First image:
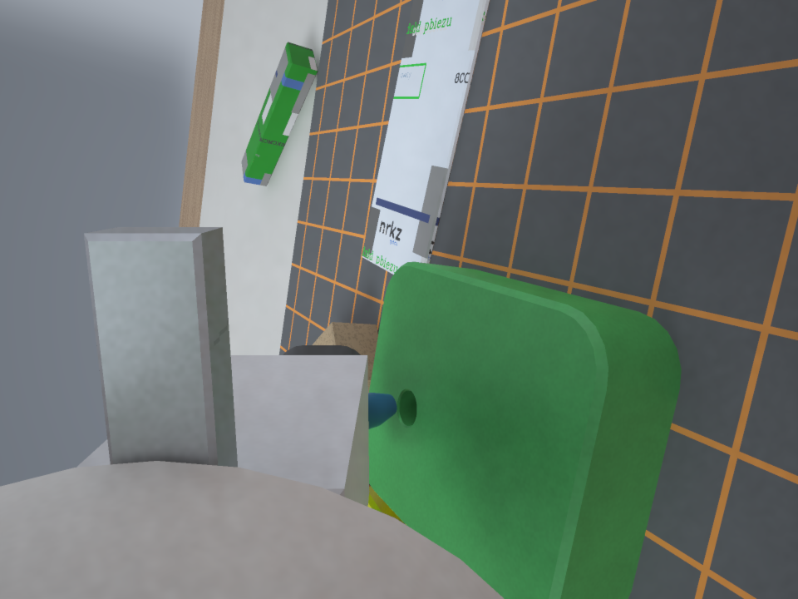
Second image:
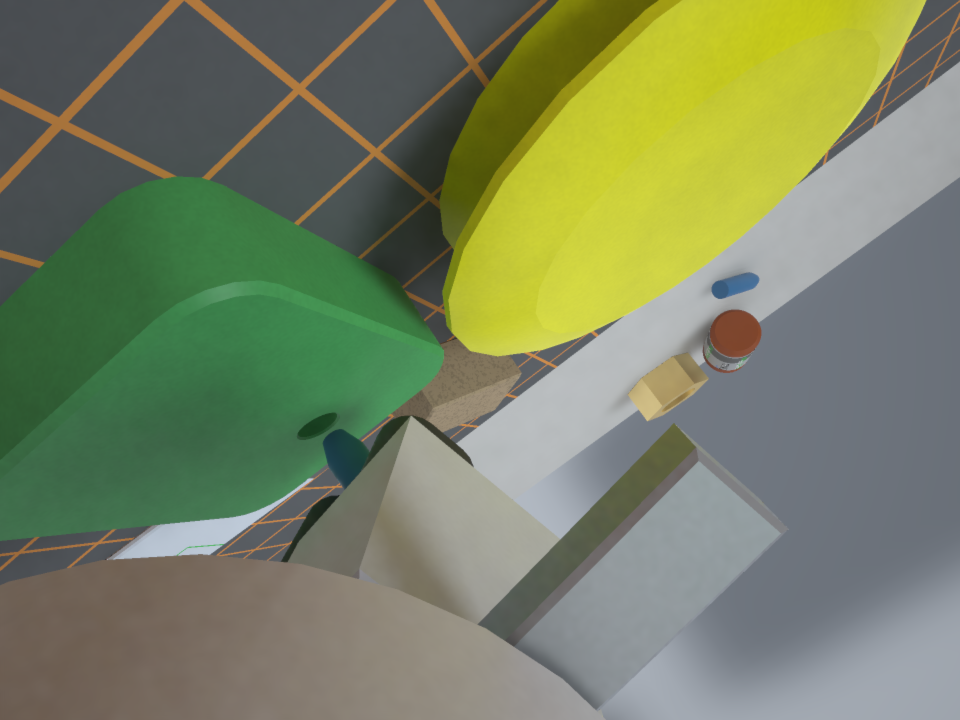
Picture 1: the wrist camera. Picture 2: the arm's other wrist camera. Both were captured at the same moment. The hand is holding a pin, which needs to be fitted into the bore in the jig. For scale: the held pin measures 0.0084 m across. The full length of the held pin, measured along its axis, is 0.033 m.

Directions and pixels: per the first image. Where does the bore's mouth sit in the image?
(406, 408)
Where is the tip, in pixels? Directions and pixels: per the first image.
(390, 404)
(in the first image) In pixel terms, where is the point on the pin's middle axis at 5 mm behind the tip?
(374, 409)
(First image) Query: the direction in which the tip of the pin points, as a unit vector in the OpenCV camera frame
[0.80, -0.13, 0.59]
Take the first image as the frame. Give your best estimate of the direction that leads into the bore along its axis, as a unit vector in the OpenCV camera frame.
[0.86, 0.07, 0.51]
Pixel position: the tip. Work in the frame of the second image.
(334, 438)
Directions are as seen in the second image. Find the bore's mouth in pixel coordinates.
(318, 426)
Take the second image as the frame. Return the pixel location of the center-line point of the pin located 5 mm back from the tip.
(346, 455)
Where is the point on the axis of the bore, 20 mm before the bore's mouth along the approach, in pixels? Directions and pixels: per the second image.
(365, 510)
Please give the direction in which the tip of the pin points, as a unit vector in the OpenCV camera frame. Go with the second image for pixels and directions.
[-0.60, -0.64, 0.48]
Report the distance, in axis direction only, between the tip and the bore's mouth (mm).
3
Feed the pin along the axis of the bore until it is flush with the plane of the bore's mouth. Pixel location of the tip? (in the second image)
(327, 426)
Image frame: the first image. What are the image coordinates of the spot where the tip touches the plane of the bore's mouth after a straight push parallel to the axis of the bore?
(400, 404)
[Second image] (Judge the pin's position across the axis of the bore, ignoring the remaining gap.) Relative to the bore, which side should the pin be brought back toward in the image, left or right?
Left
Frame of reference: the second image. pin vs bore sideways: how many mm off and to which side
2 mm, right
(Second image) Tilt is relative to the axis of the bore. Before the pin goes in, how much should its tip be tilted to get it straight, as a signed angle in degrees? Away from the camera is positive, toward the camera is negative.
-11.8°
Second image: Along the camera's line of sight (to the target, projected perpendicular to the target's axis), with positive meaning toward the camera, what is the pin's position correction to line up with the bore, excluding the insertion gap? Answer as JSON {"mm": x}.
{"mm": 3}
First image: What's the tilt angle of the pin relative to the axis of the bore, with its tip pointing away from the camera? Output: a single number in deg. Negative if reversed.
+3.9
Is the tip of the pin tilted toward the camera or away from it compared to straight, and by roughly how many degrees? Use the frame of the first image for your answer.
Away from the camera, 3.9°
